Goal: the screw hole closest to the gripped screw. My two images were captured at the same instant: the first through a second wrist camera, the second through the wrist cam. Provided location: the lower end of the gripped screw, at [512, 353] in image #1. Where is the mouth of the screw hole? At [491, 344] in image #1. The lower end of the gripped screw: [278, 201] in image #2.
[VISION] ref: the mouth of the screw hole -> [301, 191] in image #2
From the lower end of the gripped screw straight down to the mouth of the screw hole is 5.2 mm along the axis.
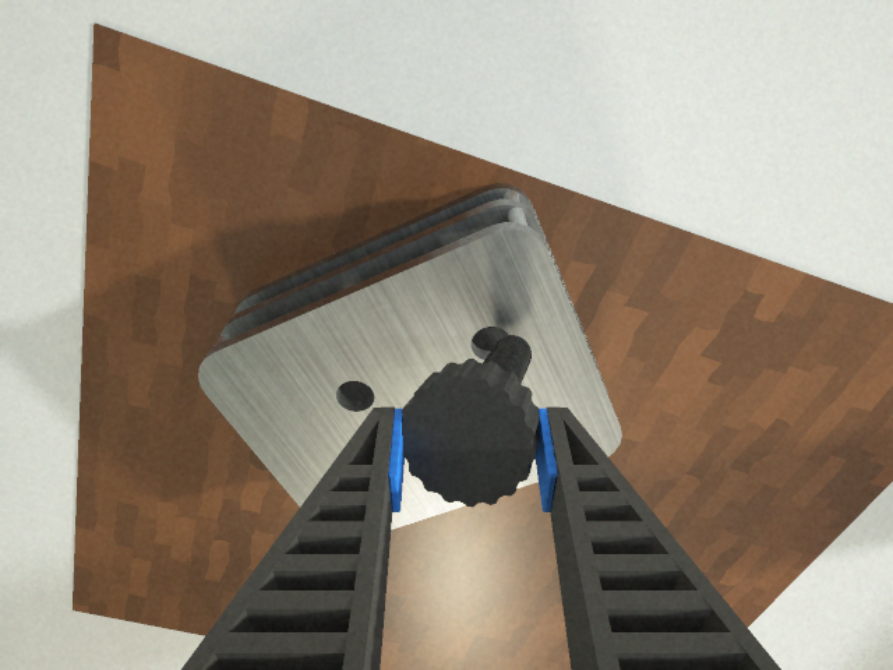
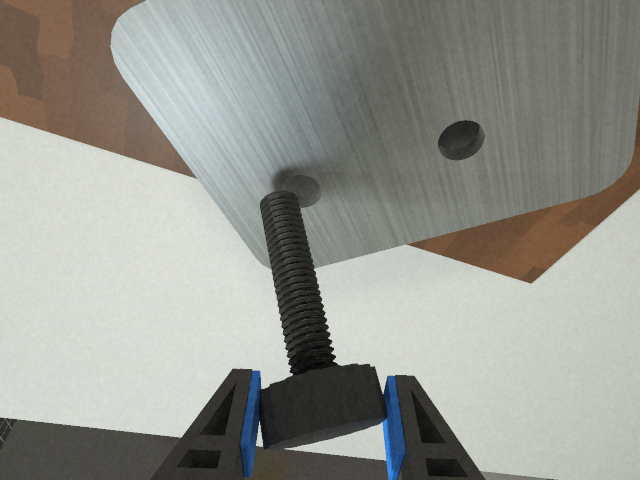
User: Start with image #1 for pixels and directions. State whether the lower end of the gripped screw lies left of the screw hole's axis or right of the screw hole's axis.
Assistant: right

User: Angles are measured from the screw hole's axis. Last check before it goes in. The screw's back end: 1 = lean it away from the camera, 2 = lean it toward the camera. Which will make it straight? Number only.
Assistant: 1

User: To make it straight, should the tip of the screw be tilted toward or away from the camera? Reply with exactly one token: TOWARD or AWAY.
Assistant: TOWARD

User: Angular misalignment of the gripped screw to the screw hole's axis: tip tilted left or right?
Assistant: right

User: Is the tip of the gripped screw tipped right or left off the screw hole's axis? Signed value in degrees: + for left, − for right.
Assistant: -11.7
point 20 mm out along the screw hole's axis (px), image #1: [495, 381]
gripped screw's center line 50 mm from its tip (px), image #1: [479, 415]
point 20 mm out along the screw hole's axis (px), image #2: [297, 236]
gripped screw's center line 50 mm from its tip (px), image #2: [313, 368]
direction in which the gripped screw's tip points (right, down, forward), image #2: [-0.22, -0.85, 0.49]
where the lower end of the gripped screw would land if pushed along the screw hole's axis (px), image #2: [280, 191]
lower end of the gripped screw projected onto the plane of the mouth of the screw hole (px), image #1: [511, 343]

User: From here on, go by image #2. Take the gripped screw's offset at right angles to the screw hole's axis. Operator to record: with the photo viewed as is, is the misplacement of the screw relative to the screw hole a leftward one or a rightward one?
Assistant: Leftward

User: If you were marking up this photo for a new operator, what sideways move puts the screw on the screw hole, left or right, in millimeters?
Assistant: Right, 6.3 mm
